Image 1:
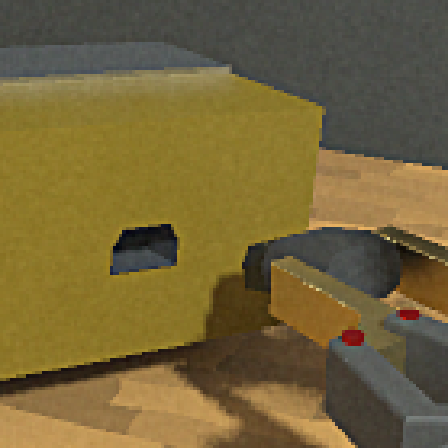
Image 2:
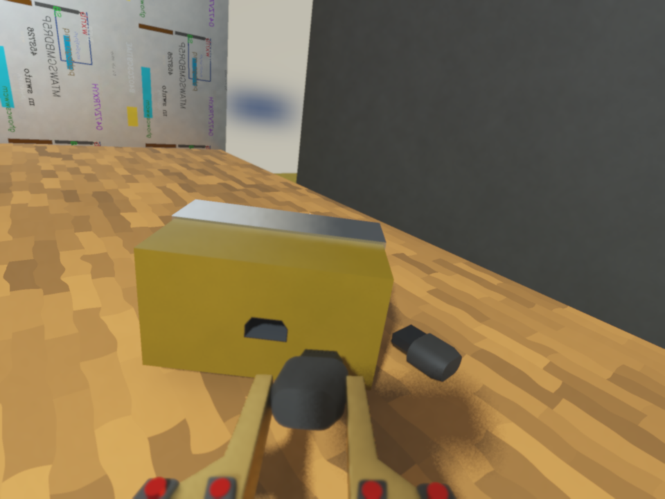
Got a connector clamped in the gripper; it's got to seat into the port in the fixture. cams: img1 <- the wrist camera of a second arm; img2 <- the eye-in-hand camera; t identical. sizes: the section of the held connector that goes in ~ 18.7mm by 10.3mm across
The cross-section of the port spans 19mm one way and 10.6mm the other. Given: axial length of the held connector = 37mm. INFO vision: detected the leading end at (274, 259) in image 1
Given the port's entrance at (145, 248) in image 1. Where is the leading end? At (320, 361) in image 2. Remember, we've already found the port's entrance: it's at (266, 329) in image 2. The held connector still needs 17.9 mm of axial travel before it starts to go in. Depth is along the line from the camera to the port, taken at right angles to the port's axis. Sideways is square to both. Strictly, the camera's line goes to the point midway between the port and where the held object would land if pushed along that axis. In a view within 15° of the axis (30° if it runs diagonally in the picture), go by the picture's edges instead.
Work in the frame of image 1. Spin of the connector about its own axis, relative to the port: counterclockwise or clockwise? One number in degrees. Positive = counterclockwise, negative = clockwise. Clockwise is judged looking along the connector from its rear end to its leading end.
7
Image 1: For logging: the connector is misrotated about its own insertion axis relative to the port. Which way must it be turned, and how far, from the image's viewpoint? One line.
clockwise 7 degrees
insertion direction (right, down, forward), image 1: [-0.62, -0.28, 0.74]
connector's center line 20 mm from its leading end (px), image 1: (320, 267)
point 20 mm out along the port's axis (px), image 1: (194, 275)
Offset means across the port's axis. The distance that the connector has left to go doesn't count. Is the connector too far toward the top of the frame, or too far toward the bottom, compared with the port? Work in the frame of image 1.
Too far toward the top
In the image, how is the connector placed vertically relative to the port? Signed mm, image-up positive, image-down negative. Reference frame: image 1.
+12.3 mm
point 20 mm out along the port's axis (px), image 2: (257, 357)
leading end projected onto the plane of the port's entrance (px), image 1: (229, 237)
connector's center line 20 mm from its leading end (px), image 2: (312, 384)
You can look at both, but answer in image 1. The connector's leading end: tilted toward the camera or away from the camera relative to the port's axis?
away
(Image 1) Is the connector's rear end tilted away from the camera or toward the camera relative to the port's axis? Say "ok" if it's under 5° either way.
toward
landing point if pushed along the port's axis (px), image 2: (322, 336)
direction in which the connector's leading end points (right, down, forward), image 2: [0.11, -0.10, 0.99]
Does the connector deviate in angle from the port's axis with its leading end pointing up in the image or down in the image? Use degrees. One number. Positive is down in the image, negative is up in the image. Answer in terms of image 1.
9
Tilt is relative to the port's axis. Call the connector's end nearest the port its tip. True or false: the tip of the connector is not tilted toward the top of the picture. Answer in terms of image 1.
True
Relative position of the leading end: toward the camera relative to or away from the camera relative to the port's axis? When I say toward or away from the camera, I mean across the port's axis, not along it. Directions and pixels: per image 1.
away
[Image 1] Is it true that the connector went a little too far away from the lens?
Yes
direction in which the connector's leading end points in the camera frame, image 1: [-0.52, -0.03, 0.85]
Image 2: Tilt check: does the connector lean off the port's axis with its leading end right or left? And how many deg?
8° right
